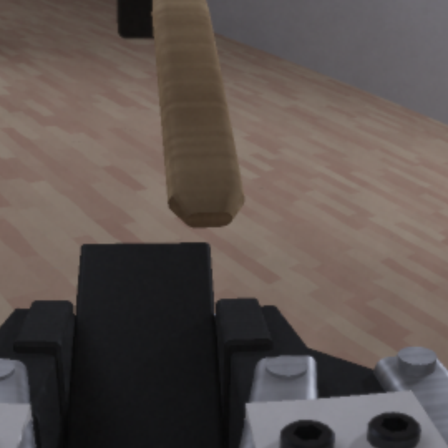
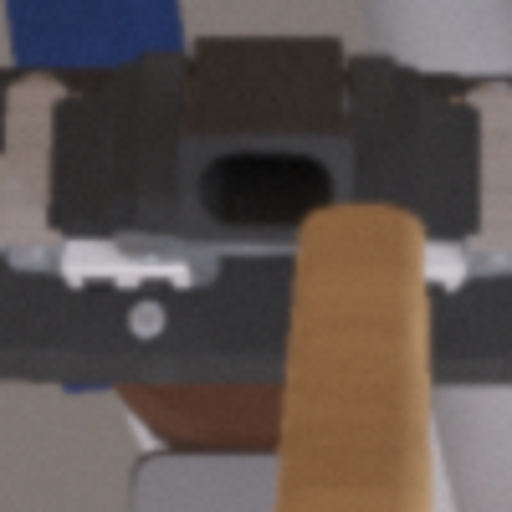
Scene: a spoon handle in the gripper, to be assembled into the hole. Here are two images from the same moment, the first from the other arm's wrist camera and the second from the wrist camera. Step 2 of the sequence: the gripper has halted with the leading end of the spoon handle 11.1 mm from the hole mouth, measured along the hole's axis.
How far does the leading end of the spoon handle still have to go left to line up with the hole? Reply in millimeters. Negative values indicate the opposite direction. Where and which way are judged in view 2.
+11
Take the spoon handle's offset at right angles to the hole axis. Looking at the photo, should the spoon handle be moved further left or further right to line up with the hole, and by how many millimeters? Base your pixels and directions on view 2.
Further left, 11 mm
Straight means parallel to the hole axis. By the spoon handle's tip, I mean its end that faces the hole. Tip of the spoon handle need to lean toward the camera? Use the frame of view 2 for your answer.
No
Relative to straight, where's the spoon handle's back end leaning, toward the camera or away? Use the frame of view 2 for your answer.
It's leaning away from the camera.
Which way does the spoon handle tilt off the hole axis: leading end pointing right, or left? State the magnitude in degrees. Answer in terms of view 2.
right, 3 deg
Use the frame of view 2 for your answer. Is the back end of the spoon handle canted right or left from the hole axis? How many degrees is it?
left, 3 deg
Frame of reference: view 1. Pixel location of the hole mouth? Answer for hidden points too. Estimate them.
(146, 269)
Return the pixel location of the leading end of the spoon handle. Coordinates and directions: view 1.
(209, 220)
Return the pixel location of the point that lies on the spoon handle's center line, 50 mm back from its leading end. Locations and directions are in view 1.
(185, 44)
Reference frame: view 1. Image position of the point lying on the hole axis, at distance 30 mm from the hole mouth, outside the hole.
(147, 143)
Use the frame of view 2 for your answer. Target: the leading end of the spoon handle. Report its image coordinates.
(362, 222)
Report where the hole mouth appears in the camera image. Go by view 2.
(266, 190)
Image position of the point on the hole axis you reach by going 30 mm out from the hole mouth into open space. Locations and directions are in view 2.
(265, 298)
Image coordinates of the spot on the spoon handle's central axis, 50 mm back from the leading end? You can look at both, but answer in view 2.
(355, 465)
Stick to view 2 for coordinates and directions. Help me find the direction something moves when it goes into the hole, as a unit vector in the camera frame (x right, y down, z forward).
[-0.04, -0.28, 0.96]
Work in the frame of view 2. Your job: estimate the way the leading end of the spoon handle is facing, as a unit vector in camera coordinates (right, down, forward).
[0.01, -0.33, 0.94]
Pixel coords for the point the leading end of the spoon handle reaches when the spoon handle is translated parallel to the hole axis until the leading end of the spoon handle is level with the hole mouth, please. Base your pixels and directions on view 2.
(358, 185)
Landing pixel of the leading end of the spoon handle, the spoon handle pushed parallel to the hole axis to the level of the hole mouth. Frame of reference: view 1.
(213, 271)
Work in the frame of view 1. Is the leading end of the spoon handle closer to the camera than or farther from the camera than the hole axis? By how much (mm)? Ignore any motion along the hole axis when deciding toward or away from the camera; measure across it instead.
farther, 1 mm
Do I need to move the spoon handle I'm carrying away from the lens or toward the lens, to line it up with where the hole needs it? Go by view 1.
I need to move it toward the lens.
